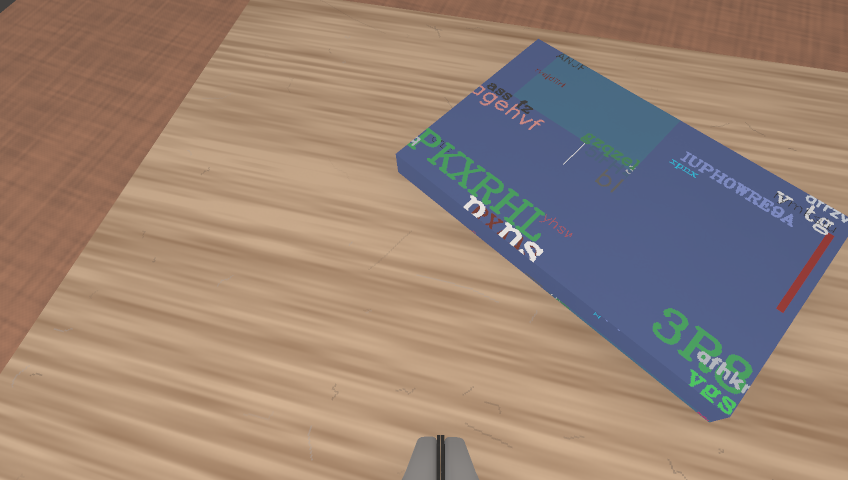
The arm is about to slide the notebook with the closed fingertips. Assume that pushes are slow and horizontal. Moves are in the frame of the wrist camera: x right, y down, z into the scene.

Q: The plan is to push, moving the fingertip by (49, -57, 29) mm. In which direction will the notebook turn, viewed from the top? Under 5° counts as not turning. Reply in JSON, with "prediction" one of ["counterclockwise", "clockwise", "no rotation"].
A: {"prediction": "no rotation"}
